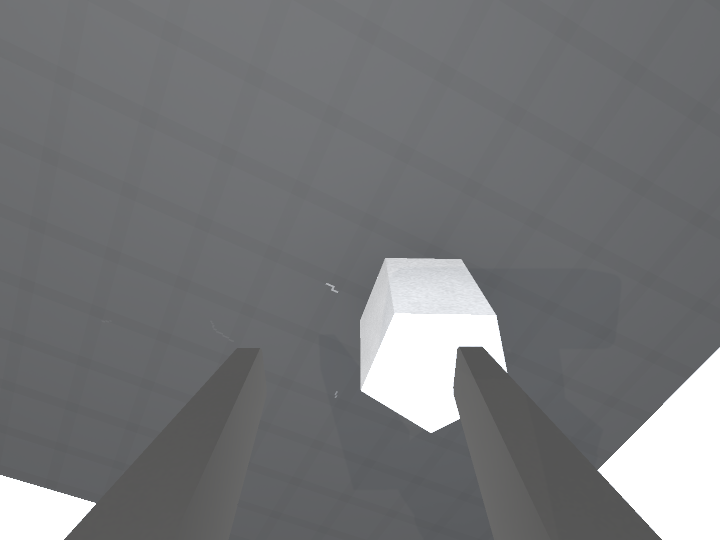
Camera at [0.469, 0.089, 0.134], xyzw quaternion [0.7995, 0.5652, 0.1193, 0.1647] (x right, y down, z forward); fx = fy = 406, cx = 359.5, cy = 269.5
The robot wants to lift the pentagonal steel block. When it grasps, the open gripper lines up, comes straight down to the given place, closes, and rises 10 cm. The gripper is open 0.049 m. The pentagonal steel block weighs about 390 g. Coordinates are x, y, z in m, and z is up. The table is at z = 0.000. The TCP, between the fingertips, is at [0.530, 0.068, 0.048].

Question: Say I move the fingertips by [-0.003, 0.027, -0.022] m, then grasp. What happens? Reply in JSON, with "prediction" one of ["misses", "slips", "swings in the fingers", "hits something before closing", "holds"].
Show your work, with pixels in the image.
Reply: Open fingertips: [360, 290] and [525, 289]
Their height above the table: 0.026 m
Way in: clear.
The fingers overlap it by 0.014 m from their tips.
Width at the pads: 0.031 m
Once gripped, the pads press on it about 20° from head-on.
Weight: about 390 g
Center of mass: [427, 333], 0.017 m horizontally from the middle of where it's gripped
The pads can hold that.
Answer: {"prediction": "holds"}
